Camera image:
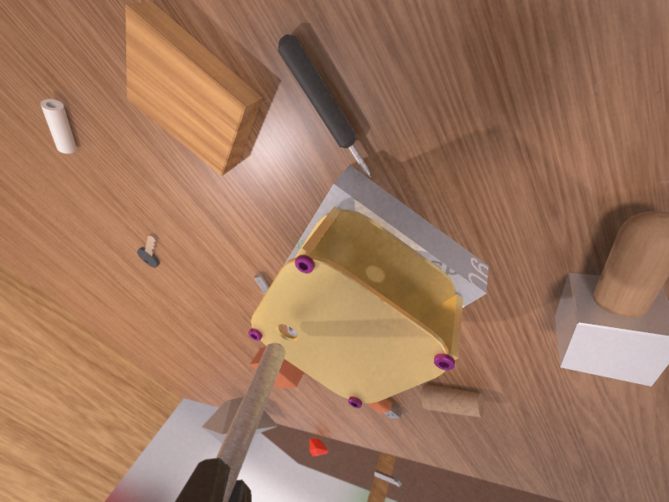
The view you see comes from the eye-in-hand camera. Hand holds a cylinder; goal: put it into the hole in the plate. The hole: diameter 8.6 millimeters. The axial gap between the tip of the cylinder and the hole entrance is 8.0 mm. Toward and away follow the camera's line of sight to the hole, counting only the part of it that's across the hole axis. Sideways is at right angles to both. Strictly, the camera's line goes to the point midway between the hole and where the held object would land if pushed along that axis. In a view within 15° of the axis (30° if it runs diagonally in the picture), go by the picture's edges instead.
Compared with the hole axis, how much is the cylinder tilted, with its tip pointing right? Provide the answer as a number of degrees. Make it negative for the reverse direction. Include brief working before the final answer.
Tip at (277, 346)
30 mm back along its center line: (241, 432)
If it were straight, that would be at (228, 426)
The difference has a component of 14.2 px right
At about 3.31 px/mm, that's 14.2 / 3.31 = 4.3 mm
Its back end leans asin(4.3 / 30) = 8° that way, so its tip points left
Final answer: -8

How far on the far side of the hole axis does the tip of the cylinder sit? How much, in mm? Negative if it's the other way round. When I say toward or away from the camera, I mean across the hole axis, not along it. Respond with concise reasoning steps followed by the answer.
Tip at (277, 346), hole at (286, 333)
Gap along the axis ≈ 8.0 mm
Pushed straight in, it lands at (287, 330)
Its miss has a component of 2.8 px to the near side
Scale that way ≈ 1.3 px/mm
Offset = 2.8 / 1.3 = 2.2 mm
Final answer: -2.2
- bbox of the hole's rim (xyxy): [277, 325, 296, 340]
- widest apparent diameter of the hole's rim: 22 px
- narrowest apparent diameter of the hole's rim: 11 px
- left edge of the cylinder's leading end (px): (271, 343)
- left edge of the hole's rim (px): (277, 327)
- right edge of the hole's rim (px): (296, 338)
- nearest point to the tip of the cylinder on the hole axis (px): (276, 349)
